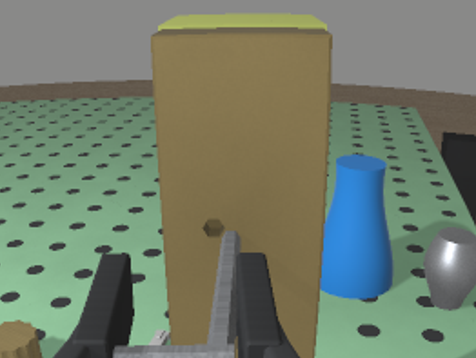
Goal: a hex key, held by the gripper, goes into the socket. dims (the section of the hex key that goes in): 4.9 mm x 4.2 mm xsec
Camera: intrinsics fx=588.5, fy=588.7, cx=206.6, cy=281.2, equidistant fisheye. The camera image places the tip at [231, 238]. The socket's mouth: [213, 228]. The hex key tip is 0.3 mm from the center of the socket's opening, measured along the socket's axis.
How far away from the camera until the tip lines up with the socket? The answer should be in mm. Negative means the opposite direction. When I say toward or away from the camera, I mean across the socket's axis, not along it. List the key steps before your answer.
Tip at [231, 238], socket at [213, 228]
Gap along the axis ≈ 0.3 mm
Pushed straight in, it lands at [231, 237]
Its miss has a component of 7.1 px further from the camera
Scale that way ≈ 3.56 px/mm
Offset = 7.1 / 3.56 = 2.0 mm
So: -2.0
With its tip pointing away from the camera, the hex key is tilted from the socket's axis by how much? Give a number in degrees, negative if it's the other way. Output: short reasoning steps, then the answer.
If it were straight, the hex key would be seen about 25° from end-on
It's seen about 20° from end-on
Its back end leans 25 - 20 = 5° nearer to the camera, so its tip points further from the camera
So: +5
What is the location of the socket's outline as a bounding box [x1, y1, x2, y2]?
[203, 219, 224, 237]
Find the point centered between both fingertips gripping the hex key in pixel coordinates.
[183, 285]
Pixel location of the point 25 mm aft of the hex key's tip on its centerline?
[227, 276]
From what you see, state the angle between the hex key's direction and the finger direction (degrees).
7
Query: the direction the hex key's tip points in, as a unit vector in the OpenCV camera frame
[0.07, -0.40, 0.91]
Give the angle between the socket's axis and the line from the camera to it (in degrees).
25
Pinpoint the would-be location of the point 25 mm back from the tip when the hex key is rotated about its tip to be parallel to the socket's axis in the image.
[227, 287]
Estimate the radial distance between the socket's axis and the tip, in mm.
5.2
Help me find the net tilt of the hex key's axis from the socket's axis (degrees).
6
